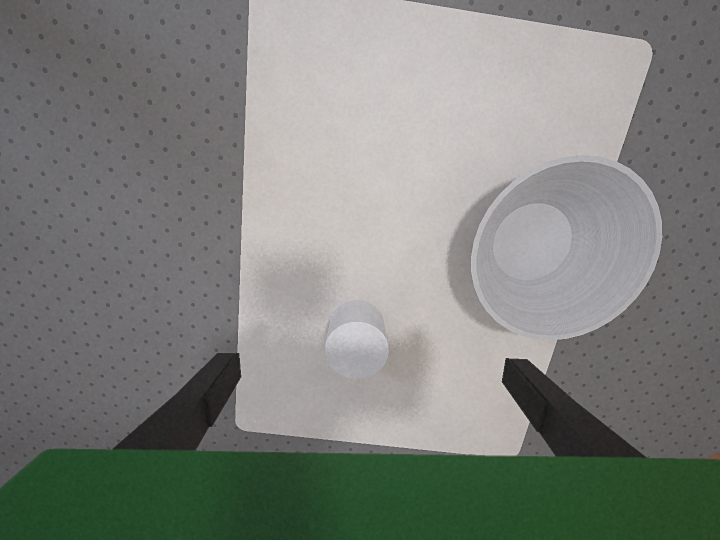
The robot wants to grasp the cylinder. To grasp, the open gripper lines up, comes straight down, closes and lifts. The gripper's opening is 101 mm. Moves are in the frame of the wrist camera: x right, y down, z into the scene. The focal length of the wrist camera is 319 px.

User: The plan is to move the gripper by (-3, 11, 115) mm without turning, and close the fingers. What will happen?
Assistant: It's held firmly, and lifts cleanly.

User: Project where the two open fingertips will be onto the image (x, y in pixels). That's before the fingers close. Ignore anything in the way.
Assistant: (293, 334) and (429, 337)
